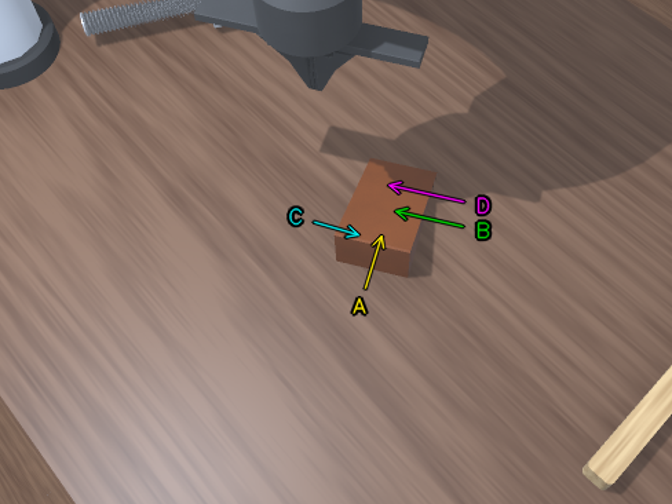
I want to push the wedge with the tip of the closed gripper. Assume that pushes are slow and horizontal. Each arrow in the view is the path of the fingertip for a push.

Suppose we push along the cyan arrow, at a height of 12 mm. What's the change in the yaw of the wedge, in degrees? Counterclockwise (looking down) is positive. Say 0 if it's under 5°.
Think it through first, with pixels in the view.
The push goes from (314, 222) to (358, 234).
In the view, it goes mostly right.
The center of mass is at (384, 222).
The push's line passes below the center of mass.
Pushing right, below the center of mass, turns it counterclockwise.
Answer: 19
